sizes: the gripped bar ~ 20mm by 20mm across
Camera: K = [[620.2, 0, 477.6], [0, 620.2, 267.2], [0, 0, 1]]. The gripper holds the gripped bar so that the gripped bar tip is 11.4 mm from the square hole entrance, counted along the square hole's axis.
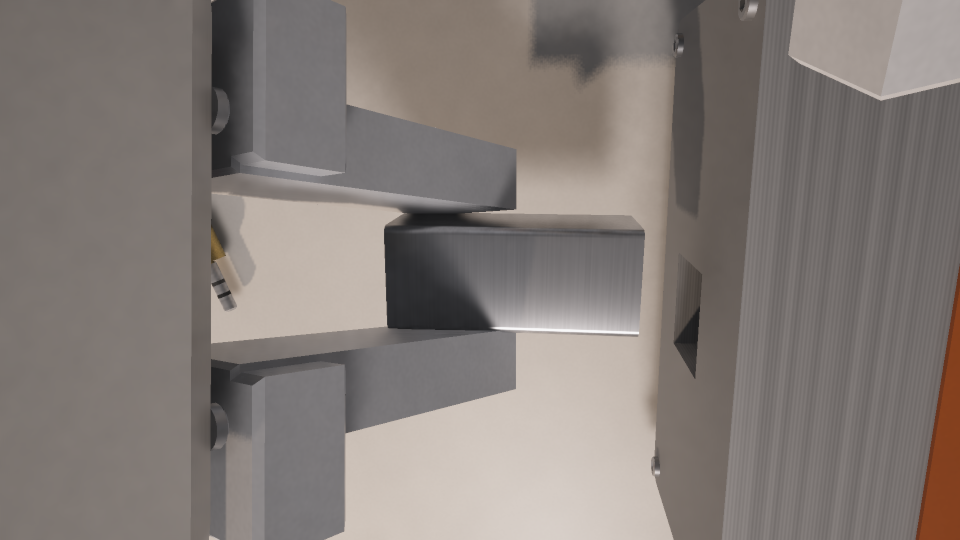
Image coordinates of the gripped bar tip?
(634, 273)

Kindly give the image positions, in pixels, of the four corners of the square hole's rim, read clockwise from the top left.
(678, 252), (702, 274), (695, 379), (673, 343)

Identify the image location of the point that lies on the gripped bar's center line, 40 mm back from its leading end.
(430, 268)

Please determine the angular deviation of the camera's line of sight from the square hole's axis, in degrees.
78°

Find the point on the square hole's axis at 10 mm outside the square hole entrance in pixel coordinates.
(636, 311)

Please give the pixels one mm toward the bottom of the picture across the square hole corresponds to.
4.9

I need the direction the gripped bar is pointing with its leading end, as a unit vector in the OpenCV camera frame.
[0.99, 0.02, -0.10]

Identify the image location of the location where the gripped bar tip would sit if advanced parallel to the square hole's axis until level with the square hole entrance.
(695, 273)

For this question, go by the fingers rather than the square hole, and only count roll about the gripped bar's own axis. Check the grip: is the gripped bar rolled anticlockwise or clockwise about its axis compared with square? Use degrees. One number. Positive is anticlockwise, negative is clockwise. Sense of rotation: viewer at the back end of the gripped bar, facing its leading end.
-13

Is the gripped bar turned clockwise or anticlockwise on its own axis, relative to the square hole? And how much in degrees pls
0°

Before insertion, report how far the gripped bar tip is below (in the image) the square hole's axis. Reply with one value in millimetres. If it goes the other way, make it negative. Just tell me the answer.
-8

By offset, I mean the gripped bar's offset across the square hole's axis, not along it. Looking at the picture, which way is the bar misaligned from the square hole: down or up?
Up

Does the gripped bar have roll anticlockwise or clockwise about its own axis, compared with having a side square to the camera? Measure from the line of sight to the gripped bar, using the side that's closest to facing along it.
Clockwise

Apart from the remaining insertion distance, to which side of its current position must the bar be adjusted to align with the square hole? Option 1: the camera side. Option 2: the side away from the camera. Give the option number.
2
